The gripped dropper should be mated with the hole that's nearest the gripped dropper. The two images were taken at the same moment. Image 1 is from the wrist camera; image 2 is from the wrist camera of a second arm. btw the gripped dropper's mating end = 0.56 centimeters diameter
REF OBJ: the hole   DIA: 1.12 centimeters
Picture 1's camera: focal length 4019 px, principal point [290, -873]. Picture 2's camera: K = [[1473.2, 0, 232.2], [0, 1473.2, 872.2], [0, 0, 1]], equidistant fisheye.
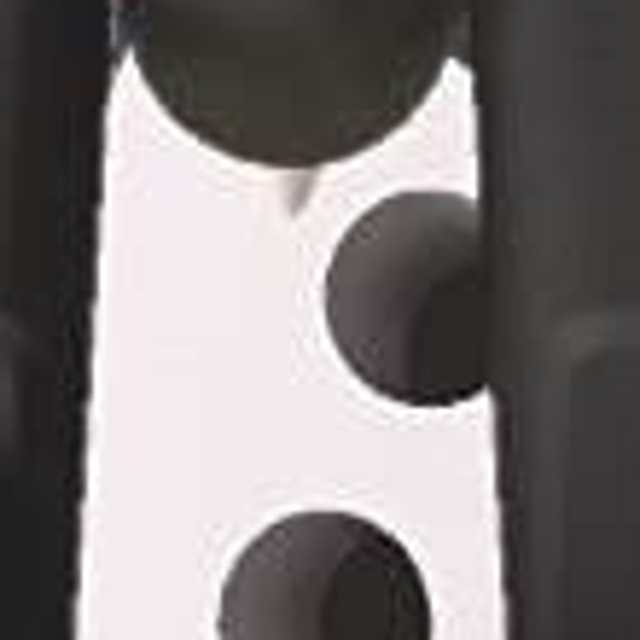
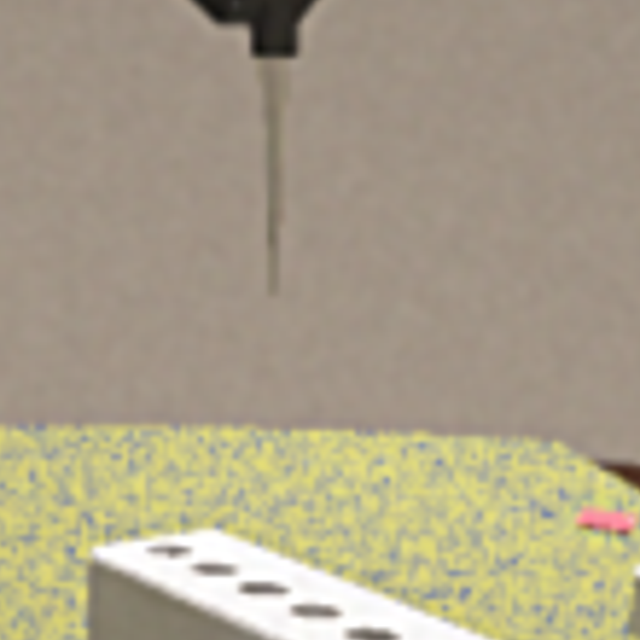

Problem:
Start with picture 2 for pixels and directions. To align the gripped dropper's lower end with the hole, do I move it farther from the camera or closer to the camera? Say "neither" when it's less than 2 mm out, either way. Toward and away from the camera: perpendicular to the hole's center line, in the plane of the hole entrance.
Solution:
neither
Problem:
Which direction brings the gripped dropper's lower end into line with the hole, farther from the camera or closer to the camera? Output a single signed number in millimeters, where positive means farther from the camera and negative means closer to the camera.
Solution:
0
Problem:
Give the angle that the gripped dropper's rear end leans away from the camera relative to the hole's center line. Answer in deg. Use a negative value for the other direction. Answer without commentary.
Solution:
-6
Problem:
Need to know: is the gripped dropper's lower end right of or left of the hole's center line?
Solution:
left
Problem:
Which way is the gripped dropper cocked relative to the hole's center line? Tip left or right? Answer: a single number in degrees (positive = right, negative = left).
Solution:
3
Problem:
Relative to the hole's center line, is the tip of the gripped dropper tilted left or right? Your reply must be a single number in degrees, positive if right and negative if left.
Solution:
3
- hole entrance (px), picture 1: [428, 297]
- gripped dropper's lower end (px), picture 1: [290, 203]
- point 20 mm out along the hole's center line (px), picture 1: [391, 265]
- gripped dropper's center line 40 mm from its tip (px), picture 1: [290, 42]
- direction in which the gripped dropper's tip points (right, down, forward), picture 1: [0.00, 0.37, 0.93]
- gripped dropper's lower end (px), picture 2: [274, 296]
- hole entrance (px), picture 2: [263, 589]
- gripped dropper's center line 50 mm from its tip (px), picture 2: [273, 43]
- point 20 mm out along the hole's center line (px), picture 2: [268, 494]
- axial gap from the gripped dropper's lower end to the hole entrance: 60 mm
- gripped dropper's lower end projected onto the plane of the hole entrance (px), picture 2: [259, 588]
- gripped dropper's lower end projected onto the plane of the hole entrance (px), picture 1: [429, 314]
